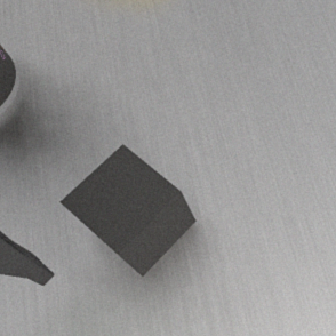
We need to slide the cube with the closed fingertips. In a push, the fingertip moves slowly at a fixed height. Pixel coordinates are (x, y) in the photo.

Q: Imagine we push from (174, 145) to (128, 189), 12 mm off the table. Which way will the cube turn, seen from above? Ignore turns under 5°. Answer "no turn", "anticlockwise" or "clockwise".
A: anticlockwise
